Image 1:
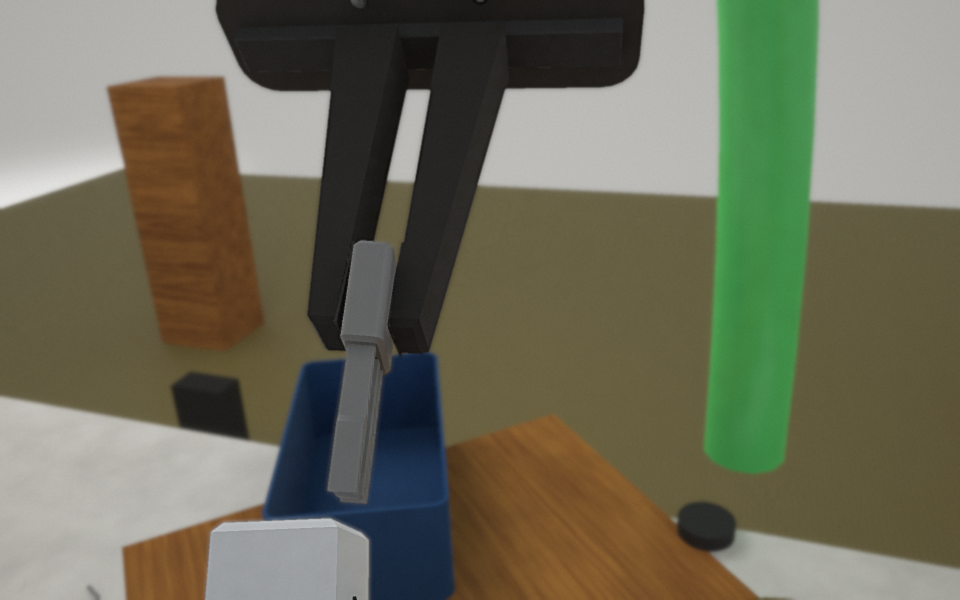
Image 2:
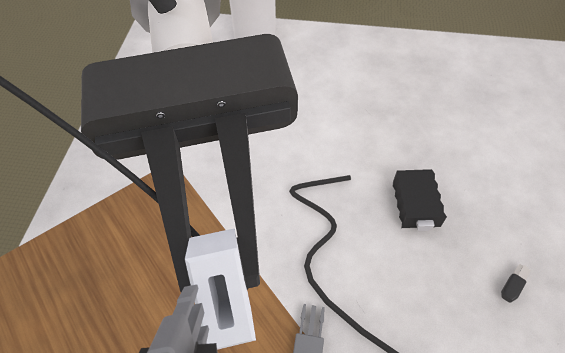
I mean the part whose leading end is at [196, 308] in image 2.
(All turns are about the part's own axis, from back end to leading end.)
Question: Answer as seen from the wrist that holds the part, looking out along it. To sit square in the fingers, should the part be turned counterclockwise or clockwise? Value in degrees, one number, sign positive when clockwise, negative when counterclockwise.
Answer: 8.7
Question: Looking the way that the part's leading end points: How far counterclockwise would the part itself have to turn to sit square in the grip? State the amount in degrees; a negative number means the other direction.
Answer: -8.7
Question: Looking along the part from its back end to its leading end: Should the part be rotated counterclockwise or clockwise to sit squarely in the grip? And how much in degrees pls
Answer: Clockwise, 8.7°
